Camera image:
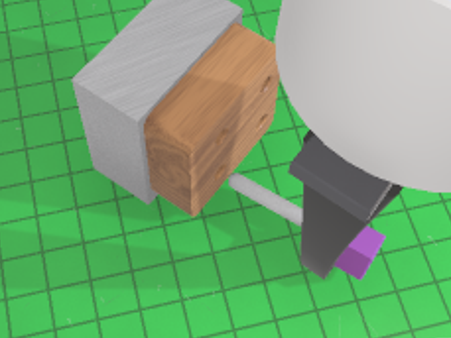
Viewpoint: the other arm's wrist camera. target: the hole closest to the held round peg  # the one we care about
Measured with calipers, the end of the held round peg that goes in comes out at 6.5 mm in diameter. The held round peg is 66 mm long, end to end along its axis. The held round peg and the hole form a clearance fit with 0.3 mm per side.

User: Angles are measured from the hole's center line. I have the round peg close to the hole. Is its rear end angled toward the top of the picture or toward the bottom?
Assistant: Top

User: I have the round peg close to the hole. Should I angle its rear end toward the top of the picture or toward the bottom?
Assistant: Bottom
